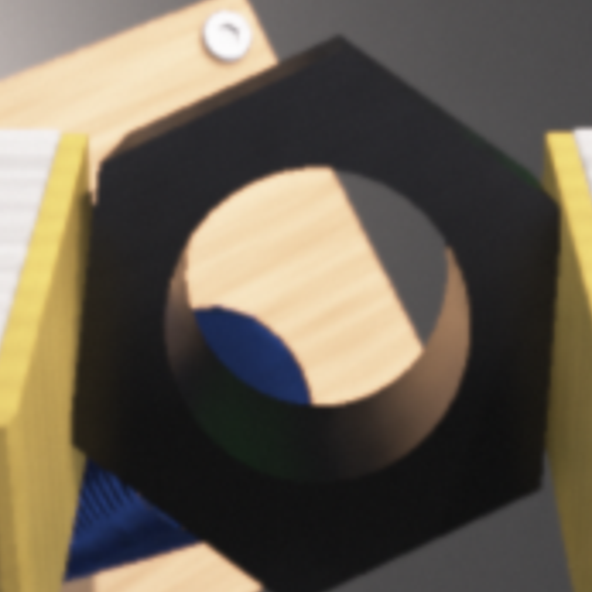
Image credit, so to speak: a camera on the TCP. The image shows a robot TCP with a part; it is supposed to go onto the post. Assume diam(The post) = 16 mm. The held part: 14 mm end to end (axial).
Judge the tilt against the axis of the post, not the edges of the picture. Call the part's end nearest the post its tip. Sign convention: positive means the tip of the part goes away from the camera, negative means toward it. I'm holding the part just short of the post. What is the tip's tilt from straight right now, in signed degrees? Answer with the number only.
31

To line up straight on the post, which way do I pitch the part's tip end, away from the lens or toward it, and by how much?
Toward the lens, 31°

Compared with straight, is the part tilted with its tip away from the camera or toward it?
It's tilted with its tip away from the camera.

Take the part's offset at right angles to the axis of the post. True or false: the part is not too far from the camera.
False

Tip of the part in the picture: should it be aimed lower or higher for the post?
lower

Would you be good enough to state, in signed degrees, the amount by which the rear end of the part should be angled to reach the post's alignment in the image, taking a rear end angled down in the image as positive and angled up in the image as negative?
-12°

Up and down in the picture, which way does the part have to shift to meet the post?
Down

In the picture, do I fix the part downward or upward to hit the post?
Fix it downward in the picture.
